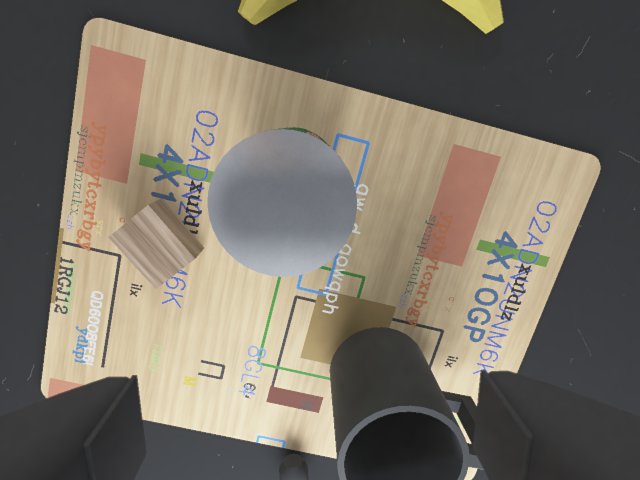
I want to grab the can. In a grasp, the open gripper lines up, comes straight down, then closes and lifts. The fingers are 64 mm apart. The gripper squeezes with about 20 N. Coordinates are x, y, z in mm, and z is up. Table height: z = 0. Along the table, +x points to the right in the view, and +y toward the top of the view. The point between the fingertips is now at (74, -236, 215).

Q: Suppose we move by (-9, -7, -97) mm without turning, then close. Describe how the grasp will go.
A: A finger catches its edge, and pushes it aside.

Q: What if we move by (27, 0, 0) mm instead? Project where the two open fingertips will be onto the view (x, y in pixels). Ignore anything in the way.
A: (282, 413) and (611, 407)
